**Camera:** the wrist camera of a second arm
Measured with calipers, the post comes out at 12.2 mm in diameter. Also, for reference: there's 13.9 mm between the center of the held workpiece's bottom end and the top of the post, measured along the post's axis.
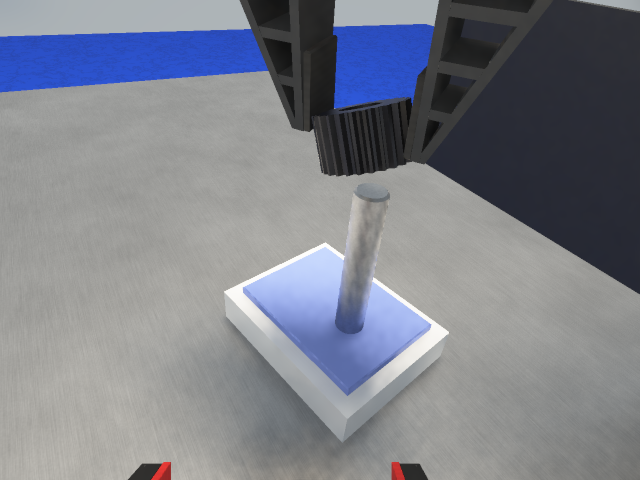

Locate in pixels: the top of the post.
[372, 190]
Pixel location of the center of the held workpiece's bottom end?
[368, 163]
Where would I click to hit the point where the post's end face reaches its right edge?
[387, 192]
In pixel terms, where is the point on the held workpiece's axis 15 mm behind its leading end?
[360, 111]
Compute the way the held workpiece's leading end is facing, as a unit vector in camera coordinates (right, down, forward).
[0.18, 0.92, 0.35]
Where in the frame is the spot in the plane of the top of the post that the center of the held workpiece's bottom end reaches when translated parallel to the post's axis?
[361, 203]
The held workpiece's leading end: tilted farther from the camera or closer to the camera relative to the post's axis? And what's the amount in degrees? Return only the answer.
Closer, 13°
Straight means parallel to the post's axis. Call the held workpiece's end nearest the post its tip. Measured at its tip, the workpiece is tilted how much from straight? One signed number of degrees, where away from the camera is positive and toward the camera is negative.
-13°
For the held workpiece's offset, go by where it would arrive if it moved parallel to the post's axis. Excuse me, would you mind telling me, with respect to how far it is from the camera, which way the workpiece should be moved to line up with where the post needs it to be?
Farther from the camera
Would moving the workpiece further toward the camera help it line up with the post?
No
